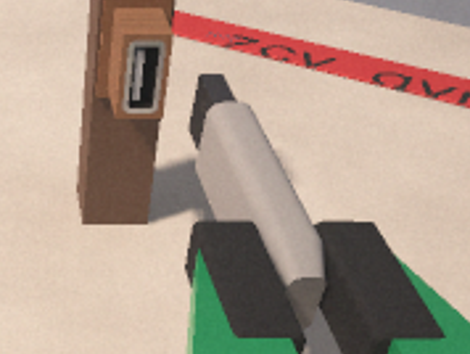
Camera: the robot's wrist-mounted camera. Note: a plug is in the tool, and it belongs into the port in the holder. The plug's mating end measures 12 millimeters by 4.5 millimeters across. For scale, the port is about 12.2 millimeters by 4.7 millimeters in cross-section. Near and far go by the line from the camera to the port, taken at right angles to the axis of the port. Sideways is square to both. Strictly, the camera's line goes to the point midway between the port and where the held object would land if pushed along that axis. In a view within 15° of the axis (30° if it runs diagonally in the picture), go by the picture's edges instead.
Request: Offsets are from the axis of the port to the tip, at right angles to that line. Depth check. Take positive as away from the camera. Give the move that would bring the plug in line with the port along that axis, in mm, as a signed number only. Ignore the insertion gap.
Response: -8.4
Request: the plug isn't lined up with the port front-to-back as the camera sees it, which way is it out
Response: back, away from the camera
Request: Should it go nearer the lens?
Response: Yes
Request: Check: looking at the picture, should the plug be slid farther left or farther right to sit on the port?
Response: Farther left
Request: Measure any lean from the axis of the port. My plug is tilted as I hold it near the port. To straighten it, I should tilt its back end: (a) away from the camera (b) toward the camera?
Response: b
